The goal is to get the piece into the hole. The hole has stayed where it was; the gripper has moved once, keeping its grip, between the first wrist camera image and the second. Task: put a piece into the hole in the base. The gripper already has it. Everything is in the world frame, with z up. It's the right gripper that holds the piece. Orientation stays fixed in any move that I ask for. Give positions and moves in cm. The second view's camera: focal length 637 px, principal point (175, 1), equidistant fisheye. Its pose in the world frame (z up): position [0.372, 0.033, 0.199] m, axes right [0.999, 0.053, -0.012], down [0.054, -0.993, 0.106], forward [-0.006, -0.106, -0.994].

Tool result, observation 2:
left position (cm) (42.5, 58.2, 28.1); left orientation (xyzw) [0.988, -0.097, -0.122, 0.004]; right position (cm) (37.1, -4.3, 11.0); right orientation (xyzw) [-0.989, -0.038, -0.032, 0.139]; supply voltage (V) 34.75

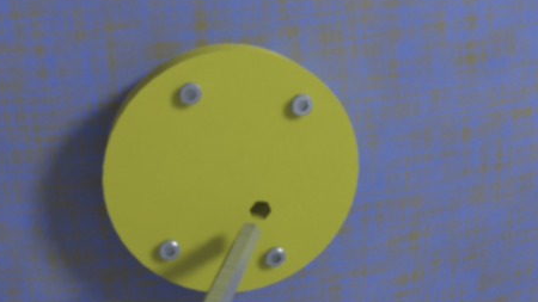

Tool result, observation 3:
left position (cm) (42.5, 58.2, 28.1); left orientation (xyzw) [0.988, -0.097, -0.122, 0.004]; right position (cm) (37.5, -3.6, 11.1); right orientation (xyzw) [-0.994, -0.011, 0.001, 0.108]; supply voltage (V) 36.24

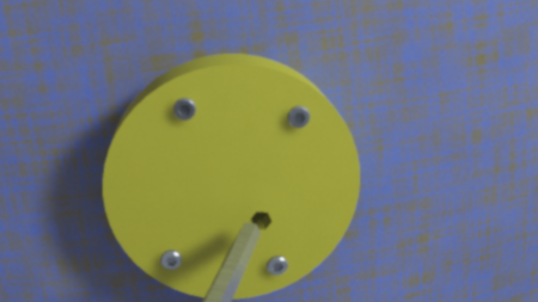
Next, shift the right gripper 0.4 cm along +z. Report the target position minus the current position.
(0.0, 0.0, 0.4)
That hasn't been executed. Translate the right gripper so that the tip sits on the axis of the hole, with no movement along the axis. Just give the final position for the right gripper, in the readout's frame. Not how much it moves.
(37.8, -3.5, 11.1)
